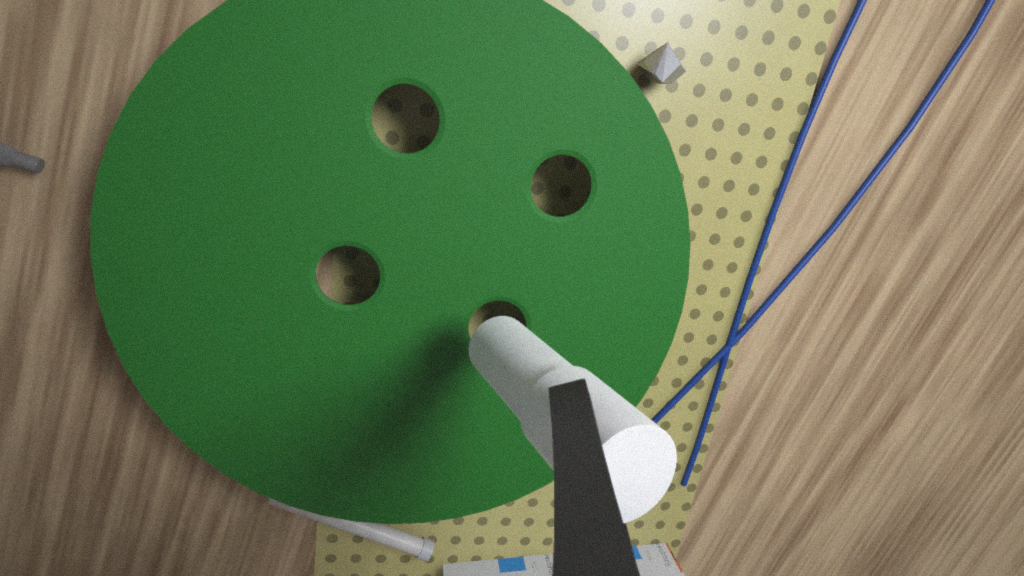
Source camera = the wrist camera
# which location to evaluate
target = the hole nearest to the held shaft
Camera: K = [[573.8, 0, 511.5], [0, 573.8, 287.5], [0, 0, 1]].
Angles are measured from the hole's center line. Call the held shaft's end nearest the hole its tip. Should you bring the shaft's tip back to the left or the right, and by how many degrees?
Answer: The right, 14°

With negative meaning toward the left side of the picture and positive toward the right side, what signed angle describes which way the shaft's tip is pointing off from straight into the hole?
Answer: -14°

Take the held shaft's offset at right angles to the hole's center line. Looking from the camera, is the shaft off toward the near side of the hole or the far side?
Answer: Near side

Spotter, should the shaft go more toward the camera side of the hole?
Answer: No

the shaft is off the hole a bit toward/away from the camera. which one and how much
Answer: toward, 7.2 mm

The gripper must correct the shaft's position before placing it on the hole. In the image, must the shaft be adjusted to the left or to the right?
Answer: To the right
